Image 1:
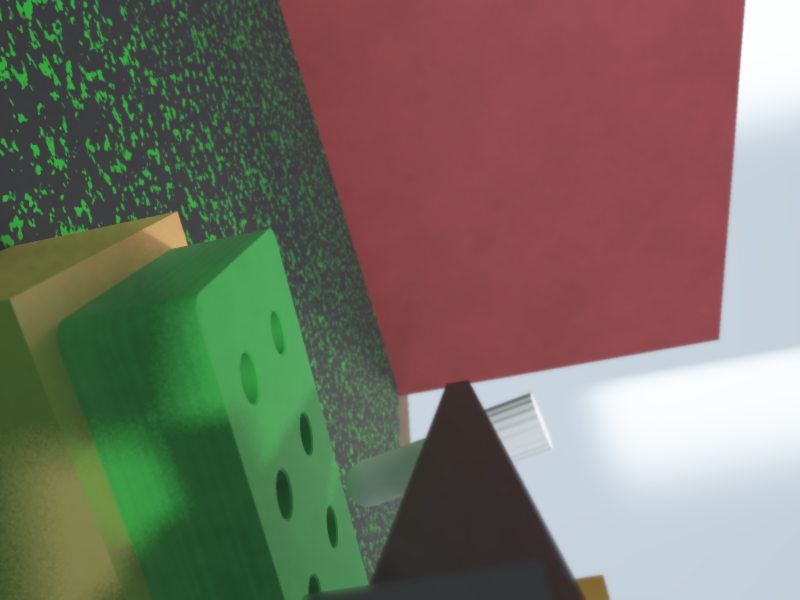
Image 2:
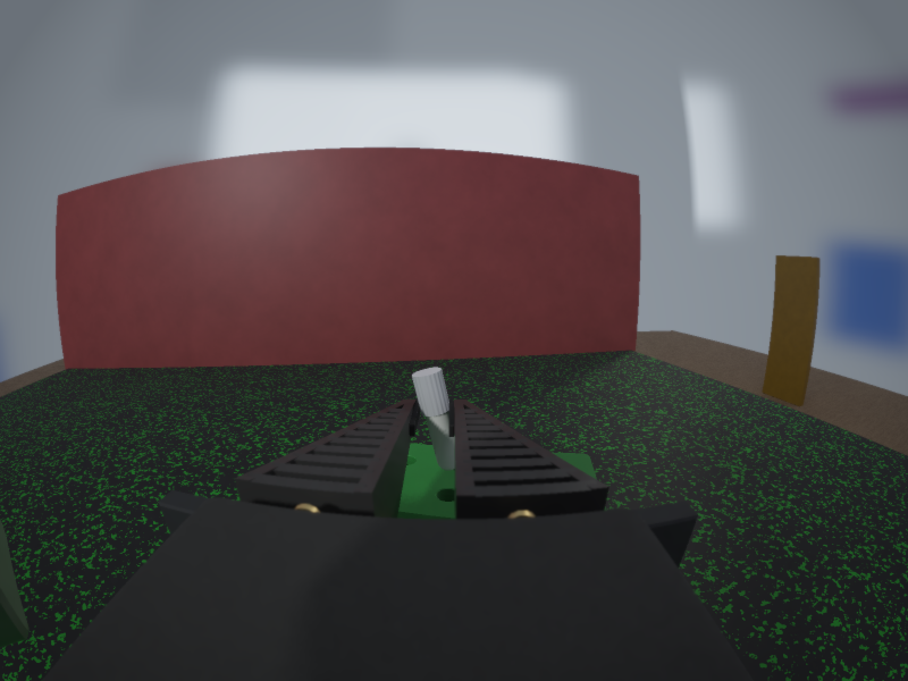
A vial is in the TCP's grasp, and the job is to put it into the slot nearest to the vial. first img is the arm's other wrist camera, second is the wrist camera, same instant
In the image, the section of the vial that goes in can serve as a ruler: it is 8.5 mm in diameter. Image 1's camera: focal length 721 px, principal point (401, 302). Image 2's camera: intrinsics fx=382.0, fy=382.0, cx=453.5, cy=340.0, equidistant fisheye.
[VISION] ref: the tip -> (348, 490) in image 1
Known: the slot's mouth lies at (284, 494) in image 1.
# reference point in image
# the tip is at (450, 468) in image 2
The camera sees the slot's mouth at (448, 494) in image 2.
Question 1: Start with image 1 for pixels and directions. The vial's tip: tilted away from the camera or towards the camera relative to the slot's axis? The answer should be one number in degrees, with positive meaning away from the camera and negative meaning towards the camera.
8

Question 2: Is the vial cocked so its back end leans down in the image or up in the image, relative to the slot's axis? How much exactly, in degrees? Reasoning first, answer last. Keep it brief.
Tip at (348, 490)
30 mm back along its center line: (496, 436)
If it were straight, that would be at (505, 464)
The difference has a component of 28.6 px up in the image
At about 5.6 px/mm, that's 28.6 / 5.6 = 5.1 mm
Its back end leans asin(5.1 / 30) = 10° that way, so its tip points down in the image
Answer: up, 10 degrees

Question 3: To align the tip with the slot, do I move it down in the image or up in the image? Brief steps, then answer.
Tip at (348, 490), slot at (284, 494)
Gap along the axis ≈ 12.3 mm
Pushed straight in, it lands at (285, 500)
Its miss has a component of 6.4 px down in the image
Scale that way ≈ 5.38 px/mm
Offset = 6.4 / 5.38 = 1.2 mm
Answer: up

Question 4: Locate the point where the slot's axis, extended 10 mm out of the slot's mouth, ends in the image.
(335, 485)

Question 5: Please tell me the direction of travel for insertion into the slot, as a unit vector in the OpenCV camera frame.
[-0.98, 0.19, 0.10]

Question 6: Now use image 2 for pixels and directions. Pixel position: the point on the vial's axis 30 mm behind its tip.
(432, 395)

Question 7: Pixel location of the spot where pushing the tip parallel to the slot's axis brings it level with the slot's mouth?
(450, 495)

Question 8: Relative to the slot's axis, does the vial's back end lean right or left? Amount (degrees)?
left, 12 degrees

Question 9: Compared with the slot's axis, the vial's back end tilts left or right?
left
